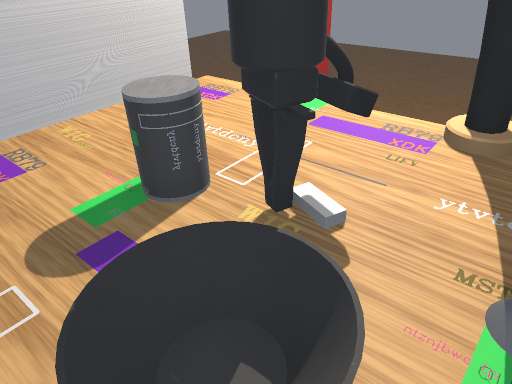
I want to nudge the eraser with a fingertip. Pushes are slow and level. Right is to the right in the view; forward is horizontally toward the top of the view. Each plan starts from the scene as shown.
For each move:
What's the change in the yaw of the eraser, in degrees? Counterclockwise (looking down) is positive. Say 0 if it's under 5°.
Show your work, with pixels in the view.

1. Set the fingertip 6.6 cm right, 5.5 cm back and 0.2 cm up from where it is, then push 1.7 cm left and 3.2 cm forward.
Center of mass: [316, 204]
Path: [359, 235] to [333, 215]
The line of the push goes through the center of mass.
That leaves almost no lever to turn it.
Answer: 0

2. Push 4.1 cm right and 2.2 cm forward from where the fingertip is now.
Center of mass: [316, 204]
Path: [278, 204] to [317, 191]
Looking along the push, its line passes 1.8 cm left of the center of mass.
Pushing on the left turns it clockwise.
Answer: -54
